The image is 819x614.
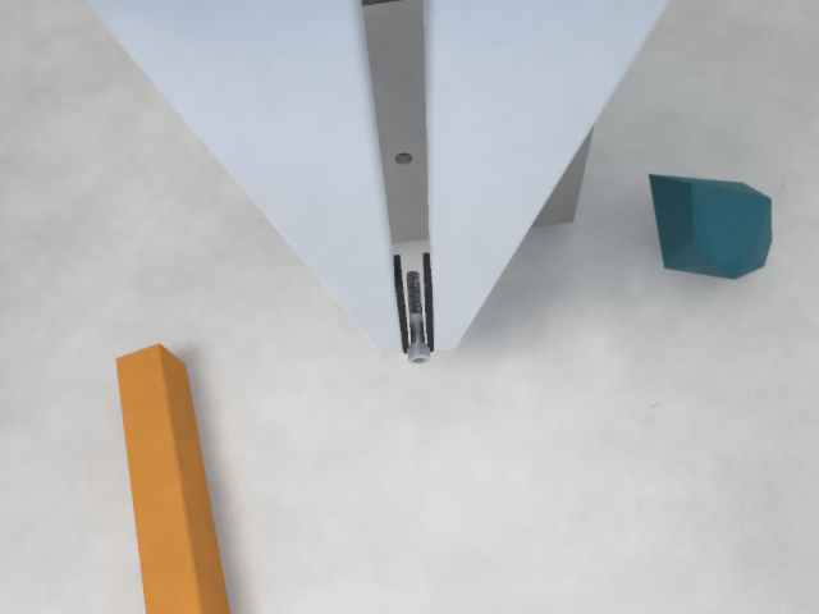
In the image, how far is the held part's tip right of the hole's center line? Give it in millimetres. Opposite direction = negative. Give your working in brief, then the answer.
Tip at (412, 273), hole at (403, 158)
Gap along the axis ≈ 39.4 mm
Pushed straight in, it lands at (404, 166)
Its miss has a component of 0.5 px right
Scale that way ≈ 3.17 px/mm
Offset = 0.5 / 3.17 = 0.2 mm
=> 0.2

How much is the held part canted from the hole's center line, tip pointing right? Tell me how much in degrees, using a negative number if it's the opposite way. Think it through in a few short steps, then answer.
Tip at (412, 273)
20 mm back along its center line: (417, 337)
If it were straight, that would be at (417, 337)
The difference has a component of 0.0 px right
At about 3.62 px/mm, that's 0.0 / 3.62 = 0.0 mm
Its rear end leans asin(0.0 / 20) = 0° that way
=> 0

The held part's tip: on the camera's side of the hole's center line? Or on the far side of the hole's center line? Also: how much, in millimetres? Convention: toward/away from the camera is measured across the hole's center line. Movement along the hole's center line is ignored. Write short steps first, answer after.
Tip at (412, 273), hole at (403, 158)
Gap along the axis ≈ 39.4 mm
Pushed straight in, it lands at (404, 166)
Its miss has a component of 7.5 px away from the camera
Scale that way ≈ 2.06 px/mm
Offset = 7.5 / 2.06 = 3.6 mm
=> Far side, 3.6 mm

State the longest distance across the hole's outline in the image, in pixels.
17 px

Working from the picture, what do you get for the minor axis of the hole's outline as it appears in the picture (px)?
11 px

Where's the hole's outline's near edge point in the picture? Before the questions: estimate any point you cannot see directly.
(403, 153)

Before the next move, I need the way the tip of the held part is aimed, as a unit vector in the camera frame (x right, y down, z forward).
[-0.06, -0.89, 0.44]

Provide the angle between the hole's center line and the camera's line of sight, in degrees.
50 degrees

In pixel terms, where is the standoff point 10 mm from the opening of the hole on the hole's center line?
(405, 184)

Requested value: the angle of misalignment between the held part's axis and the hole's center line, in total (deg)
0 degrees
